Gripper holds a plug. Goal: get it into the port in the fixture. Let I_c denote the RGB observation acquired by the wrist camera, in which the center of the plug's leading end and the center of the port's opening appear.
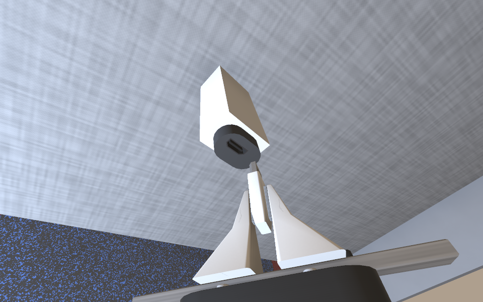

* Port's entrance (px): (236, 147)
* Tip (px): (255, 168)
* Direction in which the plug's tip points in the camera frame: [-0.06, -0.68, 0.73]
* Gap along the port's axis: 10.8 mm
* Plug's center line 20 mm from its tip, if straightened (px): (261, 193)
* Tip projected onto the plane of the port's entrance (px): (251, 157)
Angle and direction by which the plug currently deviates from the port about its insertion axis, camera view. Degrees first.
25° clockwise
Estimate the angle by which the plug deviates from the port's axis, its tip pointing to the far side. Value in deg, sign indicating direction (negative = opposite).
-3
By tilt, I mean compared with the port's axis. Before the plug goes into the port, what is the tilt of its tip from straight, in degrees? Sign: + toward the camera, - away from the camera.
+3°
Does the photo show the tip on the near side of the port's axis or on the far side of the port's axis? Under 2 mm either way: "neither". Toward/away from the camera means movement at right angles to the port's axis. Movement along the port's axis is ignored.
Far side
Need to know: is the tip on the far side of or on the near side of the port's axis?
Far side
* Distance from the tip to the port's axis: 14.5 mm
